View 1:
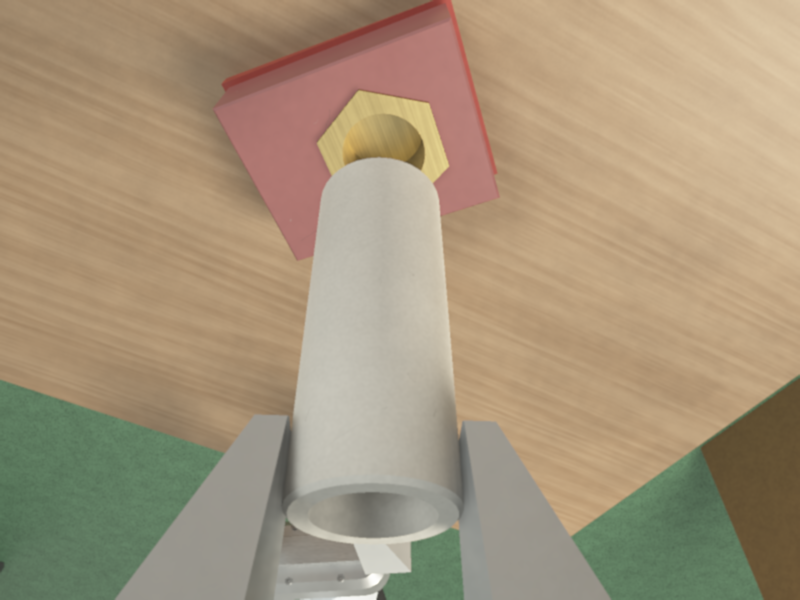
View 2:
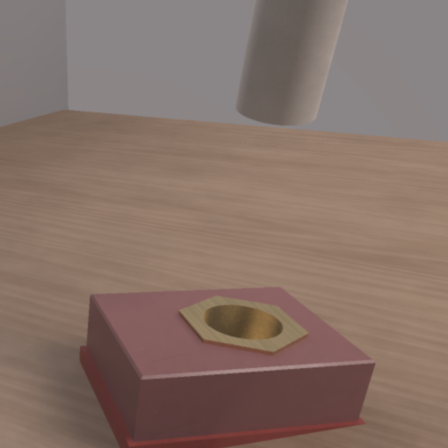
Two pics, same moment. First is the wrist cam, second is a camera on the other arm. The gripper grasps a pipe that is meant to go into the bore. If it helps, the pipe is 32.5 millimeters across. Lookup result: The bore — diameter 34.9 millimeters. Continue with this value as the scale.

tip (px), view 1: (380, 207)
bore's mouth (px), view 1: (383, 154)
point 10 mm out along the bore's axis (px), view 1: (383, 164)
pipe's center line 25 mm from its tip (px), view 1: (378, 273)
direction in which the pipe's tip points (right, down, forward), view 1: [-0.01, -0.76, 0.65]
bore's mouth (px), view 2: (242, 321)
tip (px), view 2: (275, 110)
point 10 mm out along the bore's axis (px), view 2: (246, 300)
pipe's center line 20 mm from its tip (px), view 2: (287, 58)
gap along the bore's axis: 85.7 mm
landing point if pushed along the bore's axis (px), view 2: (239, 302)
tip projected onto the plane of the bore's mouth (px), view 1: (384, 105)

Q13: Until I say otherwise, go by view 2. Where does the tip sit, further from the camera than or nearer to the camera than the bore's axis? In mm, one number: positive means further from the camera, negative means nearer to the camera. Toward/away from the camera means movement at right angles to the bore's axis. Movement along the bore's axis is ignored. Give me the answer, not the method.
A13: 20.5

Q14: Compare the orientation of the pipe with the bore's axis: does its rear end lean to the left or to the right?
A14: right

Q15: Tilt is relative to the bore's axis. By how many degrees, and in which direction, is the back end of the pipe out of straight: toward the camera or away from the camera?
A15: 12.1°, toward the camera

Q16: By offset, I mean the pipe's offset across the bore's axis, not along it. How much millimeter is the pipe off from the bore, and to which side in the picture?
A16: 2.9 mm to the left

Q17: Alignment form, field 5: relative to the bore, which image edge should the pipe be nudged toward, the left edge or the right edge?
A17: Right edge

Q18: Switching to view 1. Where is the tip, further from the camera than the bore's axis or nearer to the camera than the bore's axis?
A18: nearer

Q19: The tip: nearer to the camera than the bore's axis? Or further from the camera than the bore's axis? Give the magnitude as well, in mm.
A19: 20.7 mm nearer
